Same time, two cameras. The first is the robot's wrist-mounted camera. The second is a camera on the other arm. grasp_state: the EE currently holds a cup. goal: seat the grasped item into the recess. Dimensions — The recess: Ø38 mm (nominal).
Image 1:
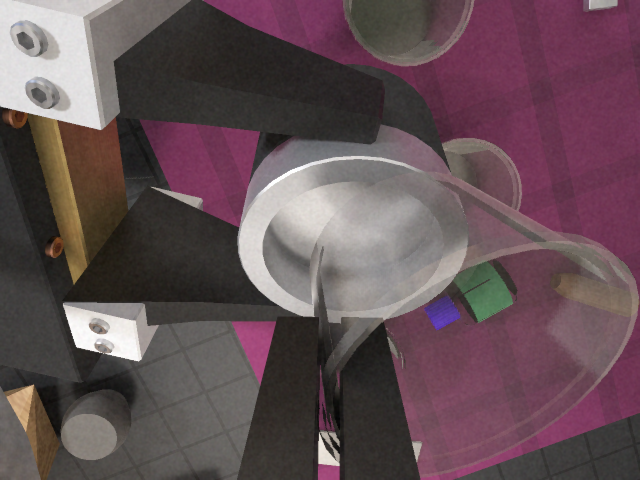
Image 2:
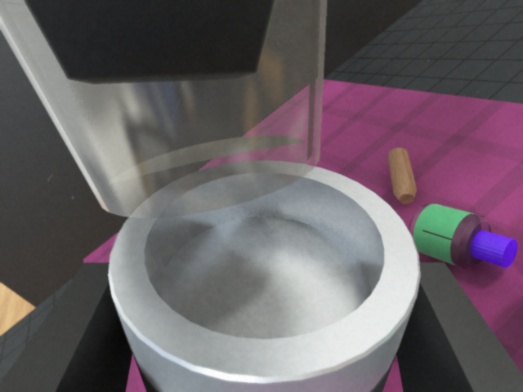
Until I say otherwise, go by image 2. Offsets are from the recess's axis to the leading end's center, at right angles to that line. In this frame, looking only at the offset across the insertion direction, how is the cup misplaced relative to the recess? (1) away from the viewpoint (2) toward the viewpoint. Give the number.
1
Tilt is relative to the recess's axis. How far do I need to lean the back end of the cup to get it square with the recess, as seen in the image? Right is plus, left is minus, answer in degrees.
8.4°
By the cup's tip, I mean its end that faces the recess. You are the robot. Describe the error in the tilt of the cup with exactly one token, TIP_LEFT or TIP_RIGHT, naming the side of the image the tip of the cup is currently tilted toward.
TIP_RIGHT
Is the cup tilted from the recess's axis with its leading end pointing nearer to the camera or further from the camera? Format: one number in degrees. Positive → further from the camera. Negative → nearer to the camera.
-15.1
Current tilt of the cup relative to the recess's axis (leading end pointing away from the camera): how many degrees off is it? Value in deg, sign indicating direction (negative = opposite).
-15.1
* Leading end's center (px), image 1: (401, 257)
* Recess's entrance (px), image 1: (352, 254)
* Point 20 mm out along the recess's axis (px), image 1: (356, 333)
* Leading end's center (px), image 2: (211, 169)
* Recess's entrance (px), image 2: (264, 235)
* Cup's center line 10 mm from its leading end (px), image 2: (197, 109)
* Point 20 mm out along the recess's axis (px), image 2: (264, 122)
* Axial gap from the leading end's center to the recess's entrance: 8.0 mm
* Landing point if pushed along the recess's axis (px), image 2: (215, 207)
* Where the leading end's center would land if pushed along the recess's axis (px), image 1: (397, 229)
